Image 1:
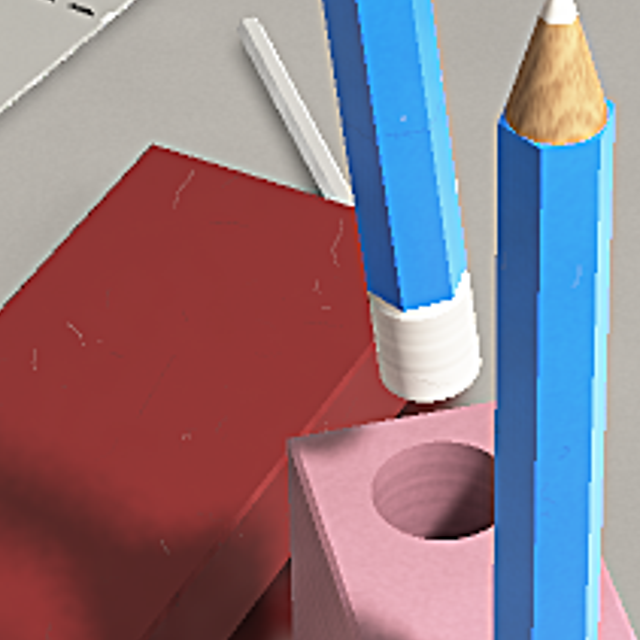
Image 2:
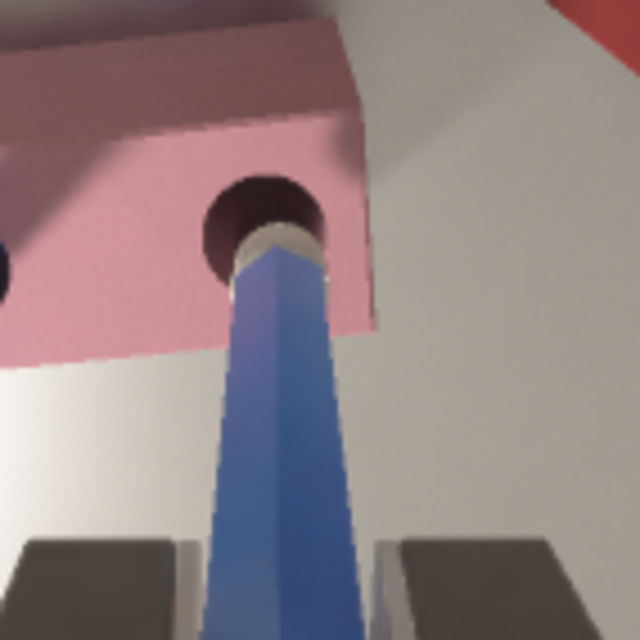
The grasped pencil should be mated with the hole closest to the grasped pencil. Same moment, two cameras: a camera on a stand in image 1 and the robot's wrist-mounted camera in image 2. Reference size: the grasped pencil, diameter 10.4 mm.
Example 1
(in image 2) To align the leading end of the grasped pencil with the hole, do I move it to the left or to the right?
Left
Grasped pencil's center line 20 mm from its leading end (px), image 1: (410, 228)
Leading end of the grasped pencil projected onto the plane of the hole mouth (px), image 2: (276, 229)
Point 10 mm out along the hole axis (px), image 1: (442, 418)
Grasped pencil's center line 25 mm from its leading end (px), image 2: (280, 319)
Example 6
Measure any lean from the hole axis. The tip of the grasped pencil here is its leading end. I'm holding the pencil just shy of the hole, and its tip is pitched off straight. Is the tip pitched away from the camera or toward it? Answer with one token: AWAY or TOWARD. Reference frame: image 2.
AWAY
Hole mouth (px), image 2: (264, 237)
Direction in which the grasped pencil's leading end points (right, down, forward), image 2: [0.03, -0.41, 0.91]
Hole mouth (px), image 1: (442, 490)
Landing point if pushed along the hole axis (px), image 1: (431, 482)
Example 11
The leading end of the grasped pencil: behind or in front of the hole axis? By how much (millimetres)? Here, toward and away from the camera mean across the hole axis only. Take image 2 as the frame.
In front, 0.8 mm
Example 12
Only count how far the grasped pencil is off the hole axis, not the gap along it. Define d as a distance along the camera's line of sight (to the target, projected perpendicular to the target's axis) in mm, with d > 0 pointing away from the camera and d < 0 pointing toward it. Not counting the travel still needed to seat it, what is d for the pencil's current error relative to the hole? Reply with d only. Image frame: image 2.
-0.8
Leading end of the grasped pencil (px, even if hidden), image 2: (280, 268)
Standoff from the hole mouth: 15.2 mm
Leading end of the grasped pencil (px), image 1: (431, 373)
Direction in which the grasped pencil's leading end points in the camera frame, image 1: [0.08, 0.79, 0.60]
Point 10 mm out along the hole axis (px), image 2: (266, 263)
